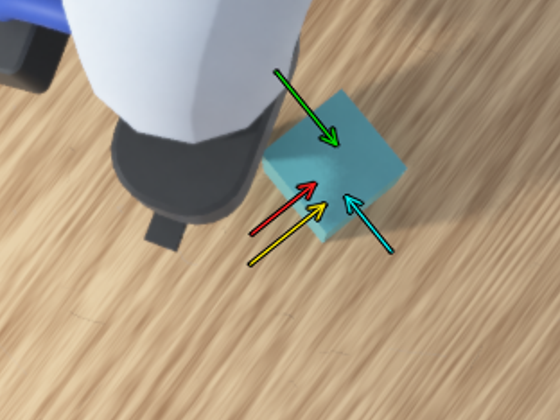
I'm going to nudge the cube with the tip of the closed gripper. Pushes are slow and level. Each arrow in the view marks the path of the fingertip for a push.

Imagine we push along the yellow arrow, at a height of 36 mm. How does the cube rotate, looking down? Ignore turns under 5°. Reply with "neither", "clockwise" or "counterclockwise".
counterclockwise
